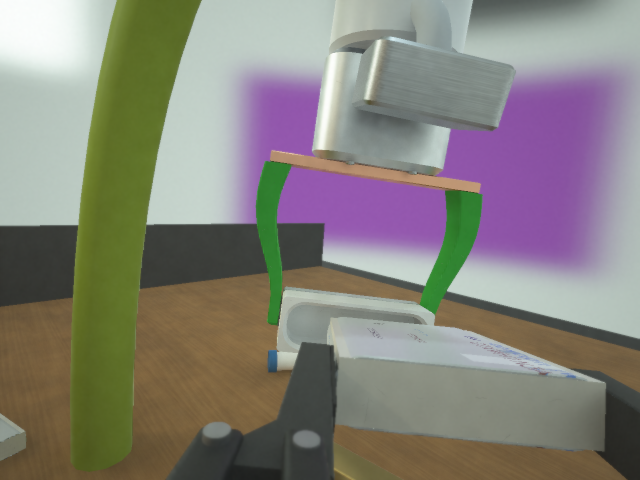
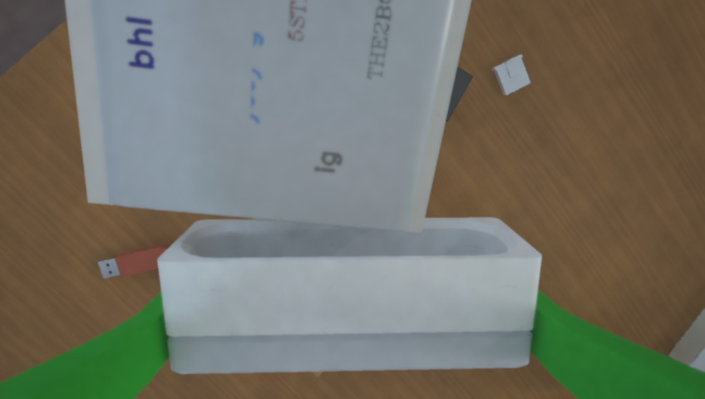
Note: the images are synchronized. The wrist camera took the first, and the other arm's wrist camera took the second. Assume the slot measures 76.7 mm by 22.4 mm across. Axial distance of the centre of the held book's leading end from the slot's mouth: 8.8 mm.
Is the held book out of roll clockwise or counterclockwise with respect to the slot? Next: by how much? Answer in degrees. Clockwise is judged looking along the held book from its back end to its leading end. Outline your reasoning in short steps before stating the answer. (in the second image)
Across its leading end, its midline runs from (108, 187) to (417, 216)
Matched to the slot, that would run from (110, 185) to (418, 218)
So it's rolled about 2° counterclockwise
So: Counterclockwise, 2 degrees
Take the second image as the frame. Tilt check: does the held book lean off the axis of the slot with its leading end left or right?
Left
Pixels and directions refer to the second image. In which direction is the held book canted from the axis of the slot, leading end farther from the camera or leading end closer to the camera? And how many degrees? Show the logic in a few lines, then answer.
If it were straight, the held book would be seen about 75° from end-on
It's seen about 66° from end-on
Its back end leans 75 - 66 = 9° closer to the camera, so its leading end points farther from the camera
So: Farther, 9 degrees
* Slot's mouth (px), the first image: (357, 331)
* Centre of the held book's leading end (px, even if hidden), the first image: (397, 341)
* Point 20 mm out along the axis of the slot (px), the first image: (365, 344)
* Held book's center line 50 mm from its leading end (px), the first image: (425, 366)
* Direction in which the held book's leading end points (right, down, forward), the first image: [0.00, 0.09, 1.00]
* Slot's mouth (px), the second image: (350, 236)
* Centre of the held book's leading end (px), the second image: (268, 202)
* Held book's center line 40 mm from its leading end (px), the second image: (279, 25)
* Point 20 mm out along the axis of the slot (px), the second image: (350, 156)
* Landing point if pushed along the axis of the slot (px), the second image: (270, 236)
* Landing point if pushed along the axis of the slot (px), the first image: (392, 336)
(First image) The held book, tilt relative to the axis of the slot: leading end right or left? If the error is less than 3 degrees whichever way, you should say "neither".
Right
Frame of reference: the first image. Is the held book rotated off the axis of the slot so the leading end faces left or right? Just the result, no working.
Right
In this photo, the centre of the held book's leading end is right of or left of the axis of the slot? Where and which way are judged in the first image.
Right
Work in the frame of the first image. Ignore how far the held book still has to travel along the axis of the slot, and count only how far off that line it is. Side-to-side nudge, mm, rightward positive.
-19.7 mm
